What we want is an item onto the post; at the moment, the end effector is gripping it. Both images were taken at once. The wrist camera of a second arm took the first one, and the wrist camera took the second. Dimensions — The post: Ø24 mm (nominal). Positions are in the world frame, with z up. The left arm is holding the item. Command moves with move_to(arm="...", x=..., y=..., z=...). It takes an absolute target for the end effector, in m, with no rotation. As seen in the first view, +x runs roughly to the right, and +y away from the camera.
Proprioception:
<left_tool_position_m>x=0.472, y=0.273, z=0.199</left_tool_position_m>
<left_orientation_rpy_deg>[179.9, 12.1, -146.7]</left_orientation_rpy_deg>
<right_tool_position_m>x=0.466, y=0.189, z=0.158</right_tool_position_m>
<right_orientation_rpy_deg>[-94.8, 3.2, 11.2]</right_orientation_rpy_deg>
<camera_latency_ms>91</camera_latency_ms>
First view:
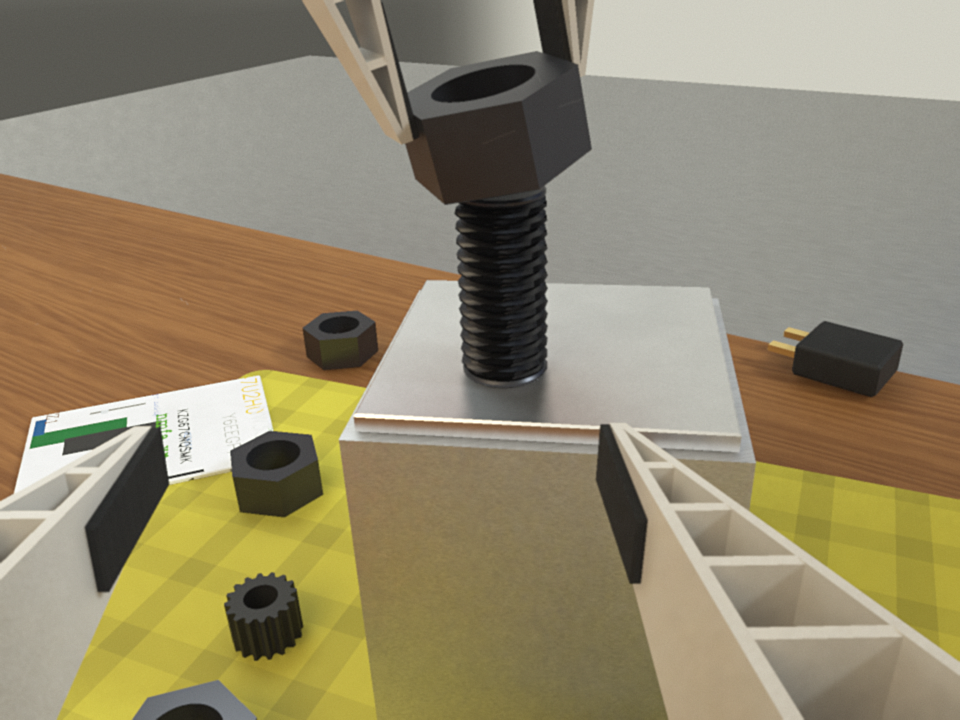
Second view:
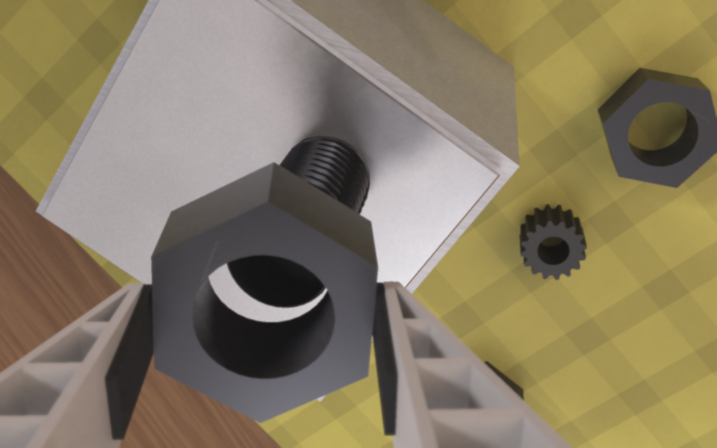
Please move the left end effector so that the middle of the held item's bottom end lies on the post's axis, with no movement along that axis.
move_to(arm="left", x=0.471, y=0.274, z=0.199)
